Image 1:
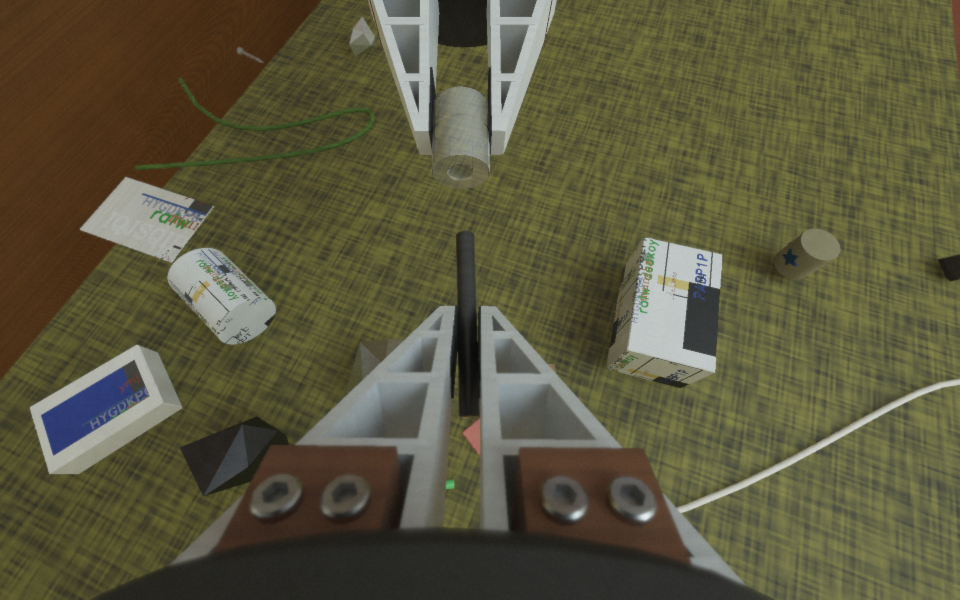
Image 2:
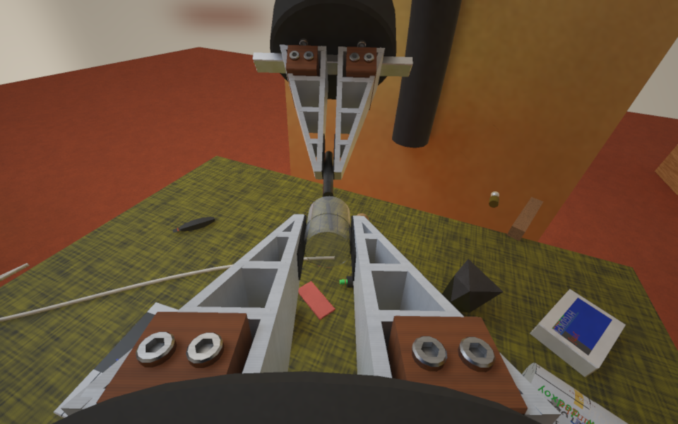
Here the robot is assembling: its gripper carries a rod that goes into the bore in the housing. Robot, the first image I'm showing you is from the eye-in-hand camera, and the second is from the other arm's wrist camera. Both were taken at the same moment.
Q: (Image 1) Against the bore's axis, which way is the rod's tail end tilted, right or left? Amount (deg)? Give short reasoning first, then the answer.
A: Tip at (465, 234)
50 mm back along its center line: (469, 411)
If it were straight, that would be at (465, 412)
The difference has a component of 4.0 px right
At about 3.91 px/mm, that's 4.0 / 3.91 = 1.0 mm
Its tail end leans asin(1.0 / 50) = 1° that way, so its tip points left
So: 1° right

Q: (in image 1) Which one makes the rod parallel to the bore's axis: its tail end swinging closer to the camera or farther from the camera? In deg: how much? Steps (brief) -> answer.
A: If it were straight, the rod would be seen about 65° from end-on
It's seen about 62° from end-on
Its tail end leans 65 - 62 = 3° closer to the camera, so its tip points farther from the camera
So: 3° farther
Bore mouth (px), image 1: (460, 172)
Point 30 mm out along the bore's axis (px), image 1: (460, 266)
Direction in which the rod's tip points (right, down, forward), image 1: [-0.03, -0.95, 0.31]
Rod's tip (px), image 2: (328, 196)
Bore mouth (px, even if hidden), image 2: (329, 214)
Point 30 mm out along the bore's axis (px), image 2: (331, 184)
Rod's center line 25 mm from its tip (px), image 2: (328, 173)
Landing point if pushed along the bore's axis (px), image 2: (326, 217)
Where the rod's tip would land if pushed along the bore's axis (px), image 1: (465, 175)

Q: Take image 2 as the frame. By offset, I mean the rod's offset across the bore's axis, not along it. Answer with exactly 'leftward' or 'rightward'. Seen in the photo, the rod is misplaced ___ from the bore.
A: leftward
